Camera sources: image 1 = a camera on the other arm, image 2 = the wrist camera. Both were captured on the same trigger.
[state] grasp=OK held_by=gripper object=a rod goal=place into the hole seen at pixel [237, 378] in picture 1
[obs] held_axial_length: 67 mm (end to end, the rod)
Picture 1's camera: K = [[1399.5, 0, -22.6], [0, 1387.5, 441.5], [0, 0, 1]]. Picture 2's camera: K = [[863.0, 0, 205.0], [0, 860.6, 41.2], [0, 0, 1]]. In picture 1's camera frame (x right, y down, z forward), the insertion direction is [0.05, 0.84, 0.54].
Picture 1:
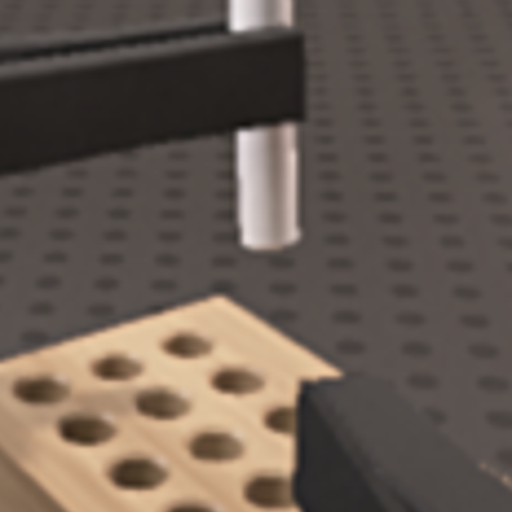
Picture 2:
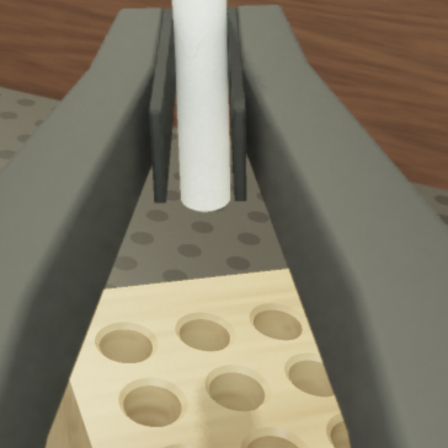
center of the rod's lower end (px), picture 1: (269, 242)
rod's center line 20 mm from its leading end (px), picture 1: (265, 125)
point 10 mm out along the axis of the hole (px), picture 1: (239, 329)
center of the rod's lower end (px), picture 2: (205, 199)
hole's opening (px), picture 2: (205, 331)
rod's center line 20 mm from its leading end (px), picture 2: (202, 101)
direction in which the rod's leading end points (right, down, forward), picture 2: [0.03, 0.93, 0.36]
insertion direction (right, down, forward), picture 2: [-0.13, 0.94, 0.31]
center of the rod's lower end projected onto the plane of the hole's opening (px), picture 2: (189, 312)
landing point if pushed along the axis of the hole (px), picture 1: (261, 366)

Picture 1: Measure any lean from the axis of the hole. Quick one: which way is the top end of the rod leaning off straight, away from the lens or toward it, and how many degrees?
Away from the lens, 7.9°

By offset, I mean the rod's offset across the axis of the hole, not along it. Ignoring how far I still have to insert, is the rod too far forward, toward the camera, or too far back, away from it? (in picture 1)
It's too far back.

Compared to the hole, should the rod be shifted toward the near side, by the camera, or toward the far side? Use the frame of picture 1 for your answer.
Toward the near side, 4.6 mm.

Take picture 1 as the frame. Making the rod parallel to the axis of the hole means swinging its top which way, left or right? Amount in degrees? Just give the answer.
5.5° right

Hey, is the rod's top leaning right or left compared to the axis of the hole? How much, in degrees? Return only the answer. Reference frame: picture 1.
5.5° left
